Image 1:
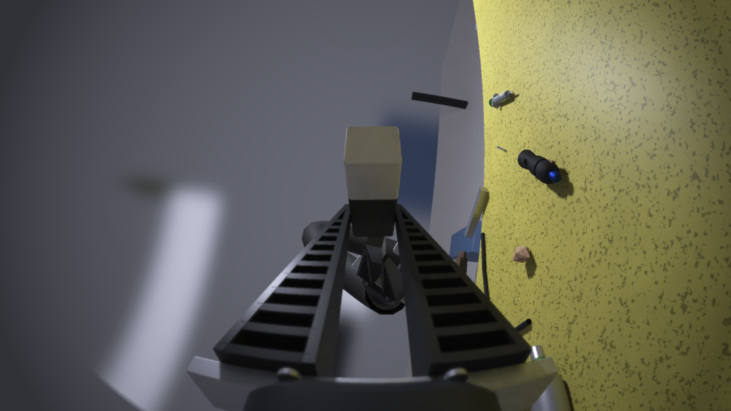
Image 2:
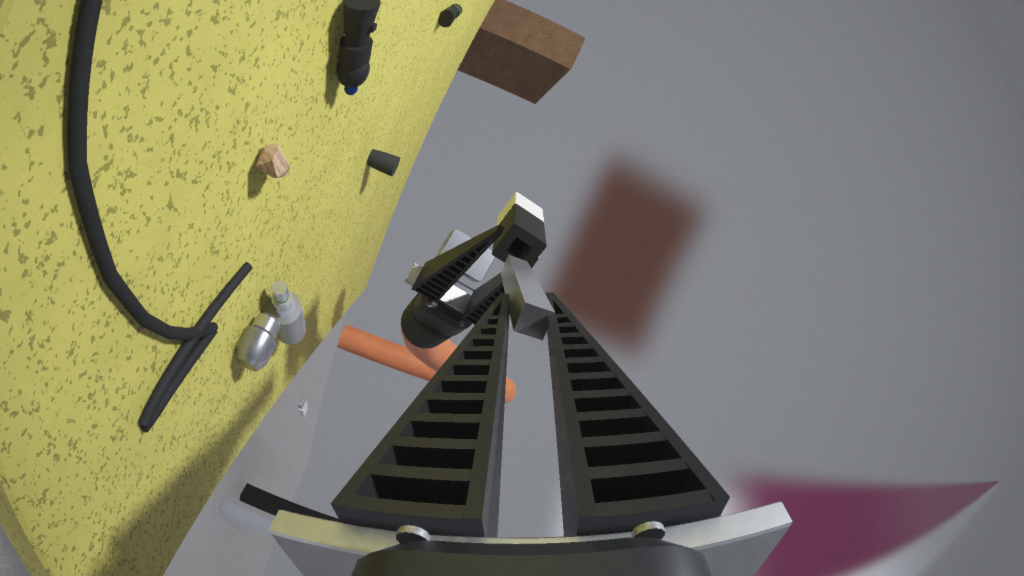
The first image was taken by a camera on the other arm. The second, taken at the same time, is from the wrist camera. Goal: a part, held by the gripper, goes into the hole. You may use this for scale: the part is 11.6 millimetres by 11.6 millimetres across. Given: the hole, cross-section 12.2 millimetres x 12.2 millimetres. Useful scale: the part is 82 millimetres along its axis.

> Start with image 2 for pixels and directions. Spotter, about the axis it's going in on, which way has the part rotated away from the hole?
Counterclockwise
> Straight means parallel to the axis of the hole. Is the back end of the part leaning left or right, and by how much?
Right, 6°
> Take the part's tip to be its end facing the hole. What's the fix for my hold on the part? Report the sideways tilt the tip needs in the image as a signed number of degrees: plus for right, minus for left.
6°
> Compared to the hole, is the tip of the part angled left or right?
Left.
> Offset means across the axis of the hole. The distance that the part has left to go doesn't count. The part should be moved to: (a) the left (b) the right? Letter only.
b
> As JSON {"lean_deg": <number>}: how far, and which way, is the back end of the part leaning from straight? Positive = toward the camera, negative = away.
{"lean_deg": 14}
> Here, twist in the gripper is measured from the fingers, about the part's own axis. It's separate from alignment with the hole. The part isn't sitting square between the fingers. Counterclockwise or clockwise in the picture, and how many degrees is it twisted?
Clockwise, 23°
